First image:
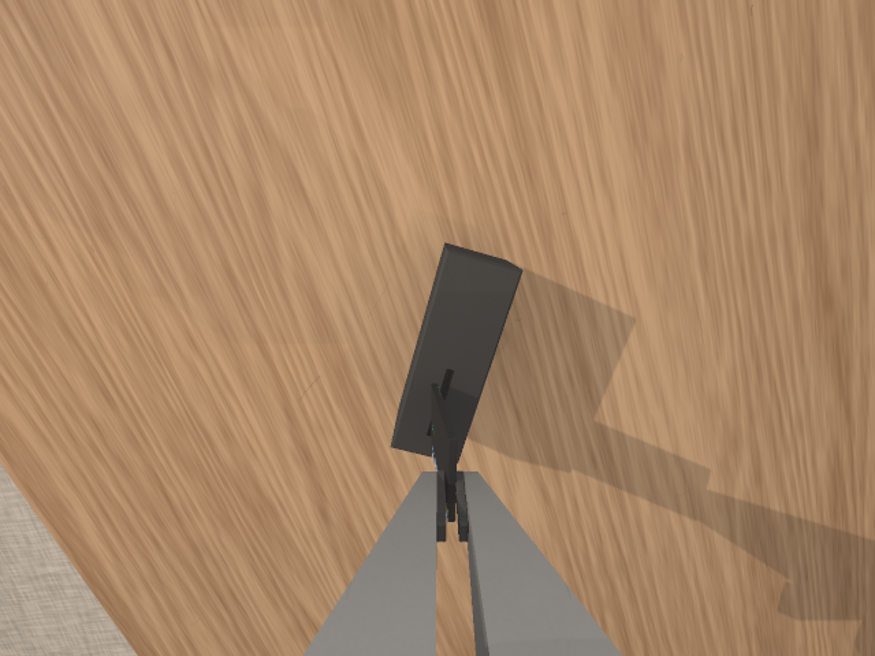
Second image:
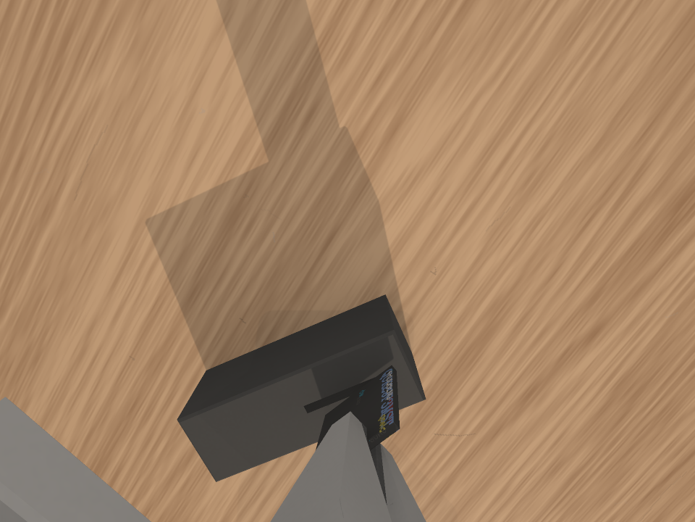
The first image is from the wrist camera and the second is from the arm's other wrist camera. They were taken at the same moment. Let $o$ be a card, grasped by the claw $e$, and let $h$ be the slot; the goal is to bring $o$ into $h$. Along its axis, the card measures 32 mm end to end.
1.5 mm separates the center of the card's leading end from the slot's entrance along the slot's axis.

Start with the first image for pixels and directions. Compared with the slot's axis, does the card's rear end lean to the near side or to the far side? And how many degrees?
far side, 1°
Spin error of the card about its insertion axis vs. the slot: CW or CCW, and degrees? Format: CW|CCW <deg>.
CCW 16
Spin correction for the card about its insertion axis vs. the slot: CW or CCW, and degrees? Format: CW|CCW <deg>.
CW 16
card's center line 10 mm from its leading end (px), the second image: [358, 409]
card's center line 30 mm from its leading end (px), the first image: [450, 476]
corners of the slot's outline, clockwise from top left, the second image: [303, 406], [382, 374], [386, 381], [307, 413]
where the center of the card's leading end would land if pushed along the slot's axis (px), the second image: [360, 390]
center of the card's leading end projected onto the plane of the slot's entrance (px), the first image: [434, 415]
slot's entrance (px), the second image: [344, 394]
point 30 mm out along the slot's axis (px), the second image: [344, 468]
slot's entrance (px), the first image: [440, 403]
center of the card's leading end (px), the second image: [360, 392]
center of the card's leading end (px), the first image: [434, 417]
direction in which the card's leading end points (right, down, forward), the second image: [0.08, -0.15, 0.99]
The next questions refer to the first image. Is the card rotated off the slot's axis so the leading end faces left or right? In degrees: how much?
left, 8°
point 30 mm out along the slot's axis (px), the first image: [440, 458]
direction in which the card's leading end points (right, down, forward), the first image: [-0.15, -0.27, 0.95]
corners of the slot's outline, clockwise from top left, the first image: [446, 368], [454, 370], [433, 437], [426, 435]
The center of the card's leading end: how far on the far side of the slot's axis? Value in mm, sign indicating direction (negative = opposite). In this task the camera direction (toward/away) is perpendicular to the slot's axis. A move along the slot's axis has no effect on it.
+4.2
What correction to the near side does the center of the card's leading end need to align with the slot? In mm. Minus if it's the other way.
+4.2
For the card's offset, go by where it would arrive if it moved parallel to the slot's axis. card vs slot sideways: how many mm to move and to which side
1.9 mm, right
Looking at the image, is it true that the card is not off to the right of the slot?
Yes
